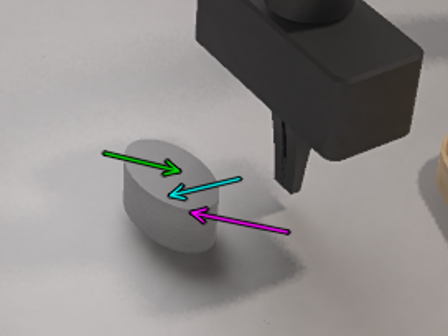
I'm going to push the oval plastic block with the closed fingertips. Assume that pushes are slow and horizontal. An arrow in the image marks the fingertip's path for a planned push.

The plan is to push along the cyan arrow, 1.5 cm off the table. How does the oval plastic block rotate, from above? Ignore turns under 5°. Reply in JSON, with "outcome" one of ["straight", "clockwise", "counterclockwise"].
{"outcome": "straight"}
